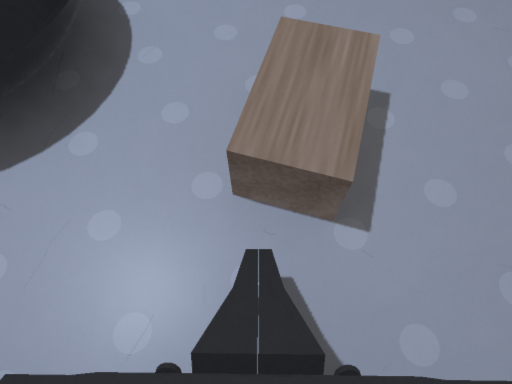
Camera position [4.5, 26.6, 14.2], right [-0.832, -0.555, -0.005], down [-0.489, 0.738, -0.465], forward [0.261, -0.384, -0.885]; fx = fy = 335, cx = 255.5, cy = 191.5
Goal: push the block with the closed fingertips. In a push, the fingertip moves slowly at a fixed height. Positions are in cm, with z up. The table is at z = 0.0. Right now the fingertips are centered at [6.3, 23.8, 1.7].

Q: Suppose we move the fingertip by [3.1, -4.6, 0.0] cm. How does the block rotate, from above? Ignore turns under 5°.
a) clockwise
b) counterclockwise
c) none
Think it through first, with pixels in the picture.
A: The push goes from [258, 269] to [257, 147].
In the picture, it goes mostly up.
The center of mass is at [306, 115].
The push's line passes left of the center of mass.
Pushing up, left of the center of mass, turns it clockwise.
Answer: a

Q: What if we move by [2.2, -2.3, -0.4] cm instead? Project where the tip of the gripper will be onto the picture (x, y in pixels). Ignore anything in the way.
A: [244, 199]

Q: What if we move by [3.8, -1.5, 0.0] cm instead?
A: [202, 190]

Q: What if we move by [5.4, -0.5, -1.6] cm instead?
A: [168, 206]
